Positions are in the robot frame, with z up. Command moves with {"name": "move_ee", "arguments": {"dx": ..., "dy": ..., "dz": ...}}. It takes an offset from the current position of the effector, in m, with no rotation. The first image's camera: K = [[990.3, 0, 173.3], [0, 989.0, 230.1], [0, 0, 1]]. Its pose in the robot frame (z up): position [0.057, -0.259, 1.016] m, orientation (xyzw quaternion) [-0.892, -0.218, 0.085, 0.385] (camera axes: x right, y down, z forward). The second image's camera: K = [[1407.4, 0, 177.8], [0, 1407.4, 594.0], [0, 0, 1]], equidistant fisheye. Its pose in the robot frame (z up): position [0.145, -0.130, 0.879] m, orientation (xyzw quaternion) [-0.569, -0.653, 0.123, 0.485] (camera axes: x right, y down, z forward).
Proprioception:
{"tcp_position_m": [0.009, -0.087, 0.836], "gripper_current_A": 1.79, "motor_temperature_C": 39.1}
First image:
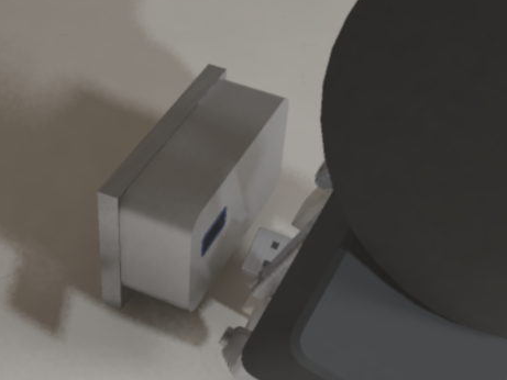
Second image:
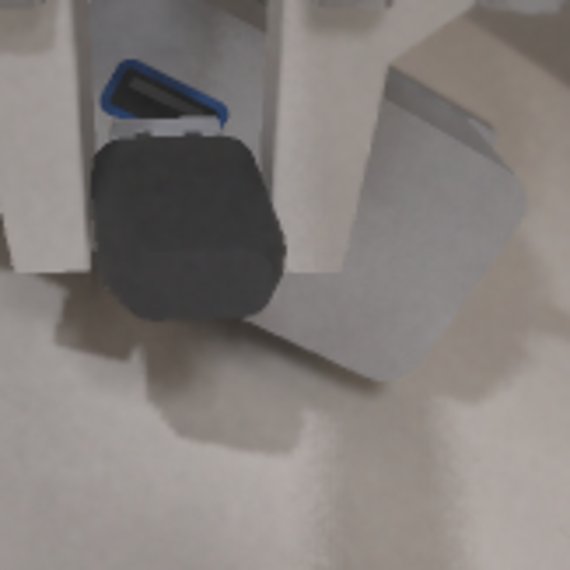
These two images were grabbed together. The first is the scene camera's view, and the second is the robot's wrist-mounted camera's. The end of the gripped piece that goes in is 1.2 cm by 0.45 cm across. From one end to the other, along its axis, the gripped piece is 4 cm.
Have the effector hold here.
{"name": "move_ee", "arguments": {"dx": 0.000, "dy": 0.000, "dz": 0.000}}
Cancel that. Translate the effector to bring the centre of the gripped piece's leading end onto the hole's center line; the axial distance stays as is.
{"name": "move_ee", "arguments": {"dx": 0.000, "dy": 0.001, "dz": 0.000}}
